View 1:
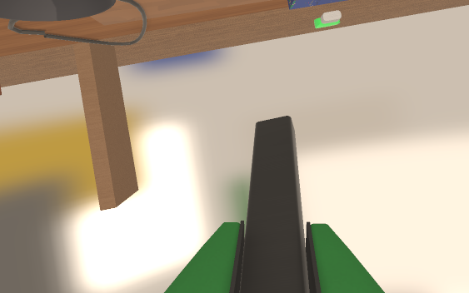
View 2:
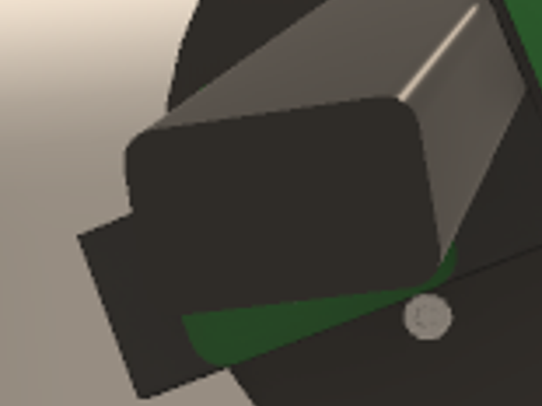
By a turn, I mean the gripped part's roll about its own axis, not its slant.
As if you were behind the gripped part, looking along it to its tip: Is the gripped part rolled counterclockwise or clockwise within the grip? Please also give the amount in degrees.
Counterclockwise, 14 degrees

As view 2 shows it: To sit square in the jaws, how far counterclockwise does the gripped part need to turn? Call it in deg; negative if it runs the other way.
14

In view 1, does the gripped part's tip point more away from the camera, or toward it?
Away

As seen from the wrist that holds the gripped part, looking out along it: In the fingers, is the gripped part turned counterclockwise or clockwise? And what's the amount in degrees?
Counterclockwise, 14 degrees
